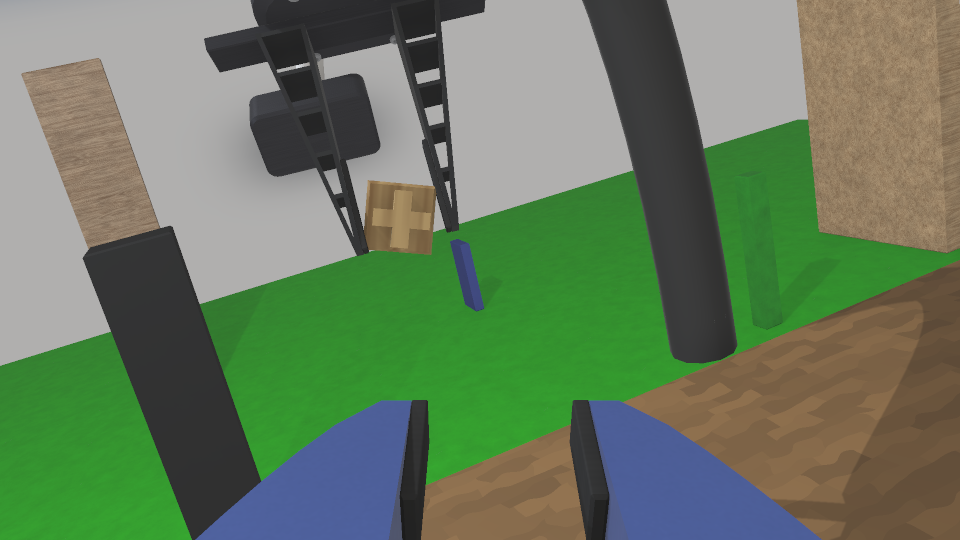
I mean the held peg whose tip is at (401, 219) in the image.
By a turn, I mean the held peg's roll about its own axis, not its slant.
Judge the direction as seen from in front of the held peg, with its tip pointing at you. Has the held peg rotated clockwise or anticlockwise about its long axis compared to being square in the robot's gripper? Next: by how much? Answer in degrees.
19° clockwise
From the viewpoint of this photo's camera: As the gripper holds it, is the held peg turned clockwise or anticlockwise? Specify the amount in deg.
19° clockwise
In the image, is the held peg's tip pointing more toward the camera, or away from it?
toward
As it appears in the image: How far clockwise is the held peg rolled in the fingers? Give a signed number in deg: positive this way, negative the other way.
+19
